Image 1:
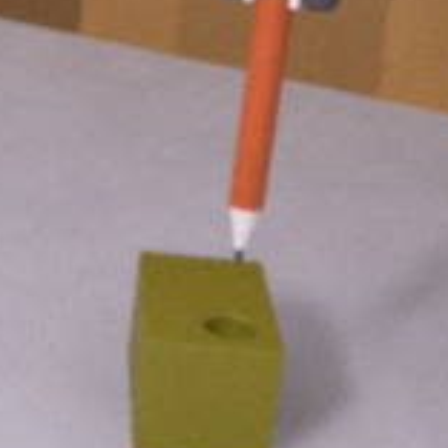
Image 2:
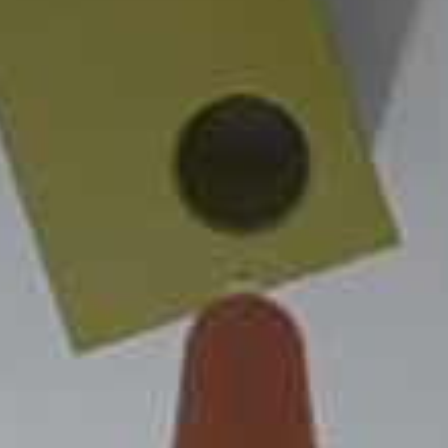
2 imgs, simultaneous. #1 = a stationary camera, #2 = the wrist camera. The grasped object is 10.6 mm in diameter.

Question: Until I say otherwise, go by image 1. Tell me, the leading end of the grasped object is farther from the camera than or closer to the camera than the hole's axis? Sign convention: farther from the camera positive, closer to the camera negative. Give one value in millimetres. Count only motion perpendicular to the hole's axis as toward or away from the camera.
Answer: -5.4
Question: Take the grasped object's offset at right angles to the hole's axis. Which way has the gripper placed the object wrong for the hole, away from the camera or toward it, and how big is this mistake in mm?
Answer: Toward the camera, 5.4 mm.
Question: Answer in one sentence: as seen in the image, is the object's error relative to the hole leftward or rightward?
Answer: Its error is leftward.
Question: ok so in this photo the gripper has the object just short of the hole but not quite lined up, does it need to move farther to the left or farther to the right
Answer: farther to the right
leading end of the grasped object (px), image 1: (237, 262)
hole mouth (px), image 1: (231, 326)
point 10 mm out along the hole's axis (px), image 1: (235, 297)
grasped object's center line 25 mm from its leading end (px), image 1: (248, 185)
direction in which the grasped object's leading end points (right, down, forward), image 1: [-0.08, 0.94, 0.33]
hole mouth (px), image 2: (242, 163)
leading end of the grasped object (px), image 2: (244, 278)
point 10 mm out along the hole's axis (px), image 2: (242, 186)
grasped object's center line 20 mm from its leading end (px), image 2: (244, 360)
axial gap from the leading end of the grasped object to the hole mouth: 23.9 mm
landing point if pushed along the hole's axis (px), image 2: (244, 208)
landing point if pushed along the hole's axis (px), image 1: (227, 333)
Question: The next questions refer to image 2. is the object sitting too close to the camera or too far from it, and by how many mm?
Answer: too far from the camera, 5.5 mm
